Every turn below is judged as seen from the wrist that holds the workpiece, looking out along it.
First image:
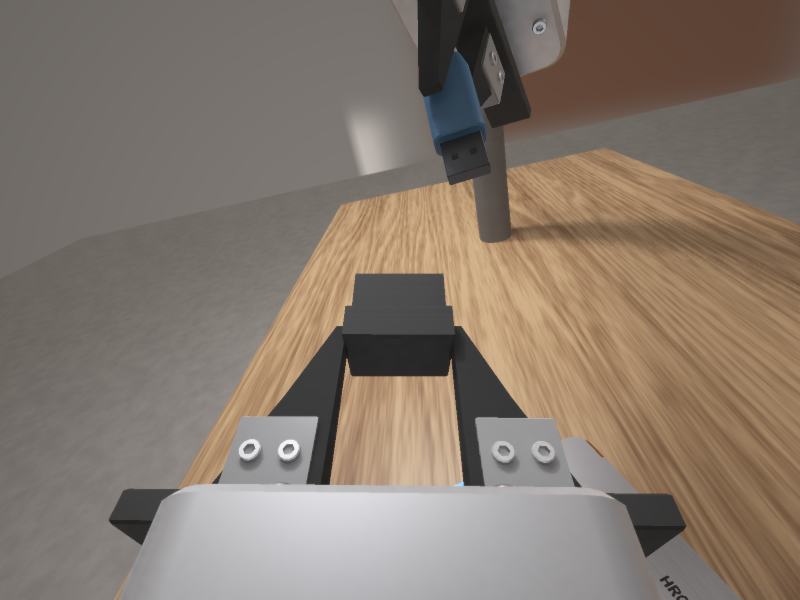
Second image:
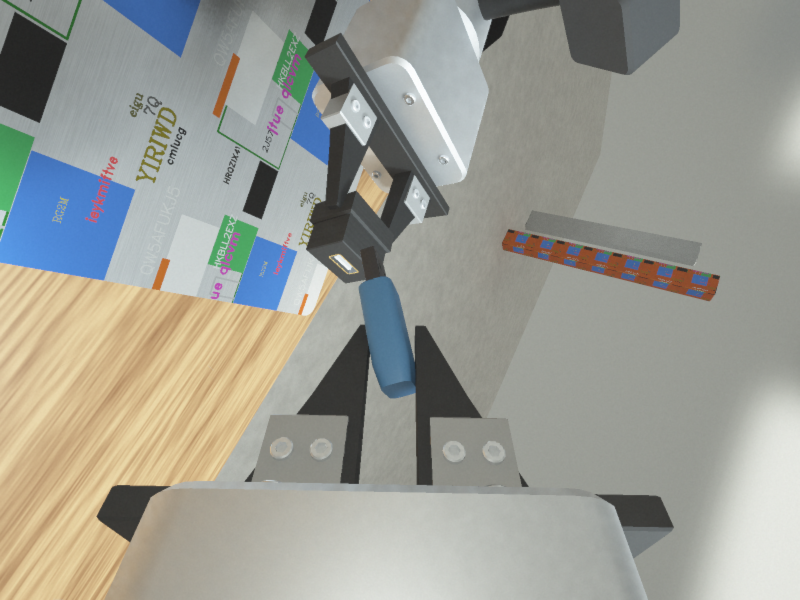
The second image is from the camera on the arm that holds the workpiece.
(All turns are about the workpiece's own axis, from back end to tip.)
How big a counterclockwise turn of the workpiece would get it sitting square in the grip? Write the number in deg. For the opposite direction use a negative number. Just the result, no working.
-13
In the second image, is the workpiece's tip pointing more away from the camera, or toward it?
Away
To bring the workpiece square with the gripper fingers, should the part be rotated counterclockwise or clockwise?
Clockwise
